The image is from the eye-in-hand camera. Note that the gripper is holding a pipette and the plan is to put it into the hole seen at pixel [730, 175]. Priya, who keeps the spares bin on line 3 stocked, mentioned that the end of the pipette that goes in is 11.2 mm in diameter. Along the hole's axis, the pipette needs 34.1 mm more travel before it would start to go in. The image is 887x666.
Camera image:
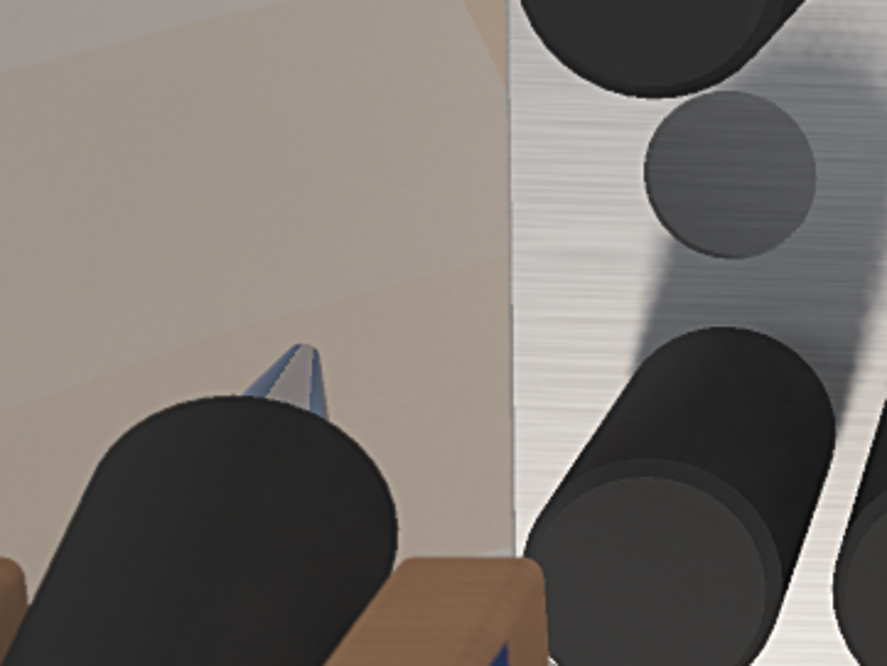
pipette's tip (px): (302, 358)
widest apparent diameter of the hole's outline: 174 px
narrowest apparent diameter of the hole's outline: 166 px
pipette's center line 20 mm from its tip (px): (249, 508)
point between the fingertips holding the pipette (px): (219, 630)
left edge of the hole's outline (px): (643, 175)
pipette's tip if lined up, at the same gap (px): (654, 277)
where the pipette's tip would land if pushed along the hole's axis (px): (437, 243)
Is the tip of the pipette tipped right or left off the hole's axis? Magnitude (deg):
8° left
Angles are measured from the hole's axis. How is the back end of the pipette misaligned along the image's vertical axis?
Tilted down
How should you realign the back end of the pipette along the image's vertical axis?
Tilt it up
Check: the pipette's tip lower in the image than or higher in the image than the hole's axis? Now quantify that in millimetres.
5.4 mm lower
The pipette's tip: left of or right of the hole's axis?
left
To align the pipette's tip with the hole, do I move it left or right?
right
